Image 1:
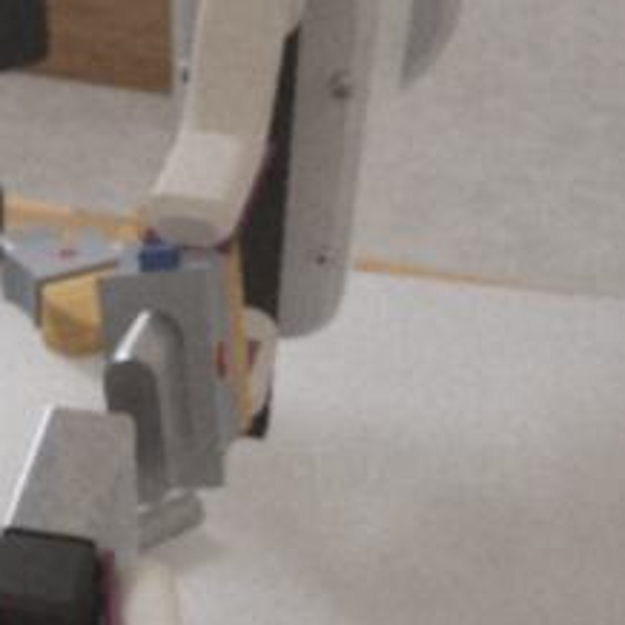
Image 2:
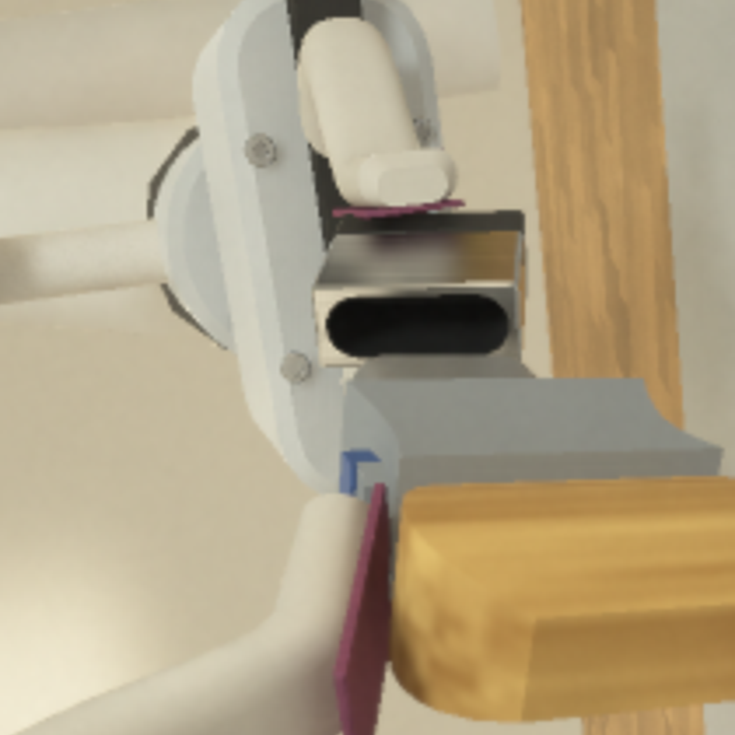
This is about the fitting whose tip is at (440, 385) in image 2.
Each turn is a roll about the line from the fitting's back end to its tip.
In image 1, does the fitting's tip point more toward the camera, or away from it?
toward
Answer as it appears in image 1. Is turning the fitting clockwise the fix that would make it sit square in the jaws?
yes
